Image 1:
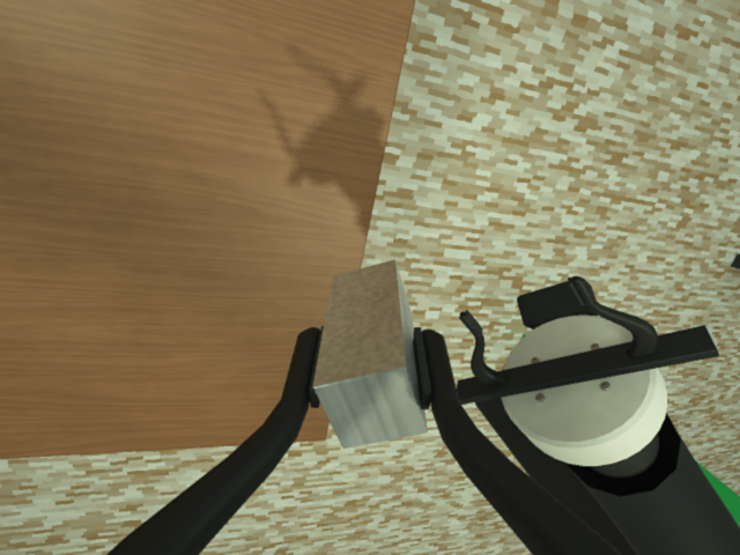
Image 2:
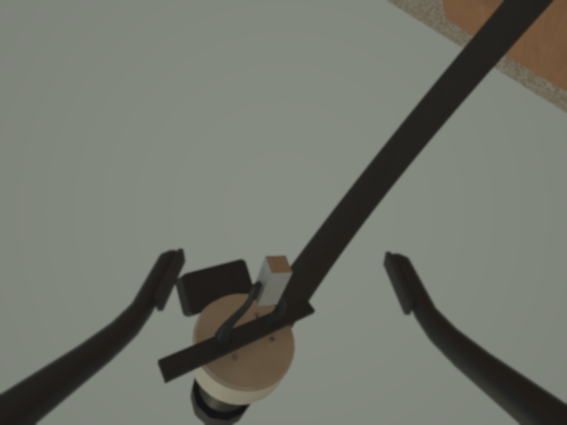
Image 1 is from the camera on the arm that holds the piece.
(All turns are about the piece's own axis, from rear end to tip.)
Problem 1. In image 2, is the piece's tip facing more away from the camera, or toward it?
Toward

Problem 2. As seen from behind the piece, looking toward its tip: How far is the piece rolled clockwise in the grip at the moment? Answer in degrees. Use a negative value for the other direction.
-17
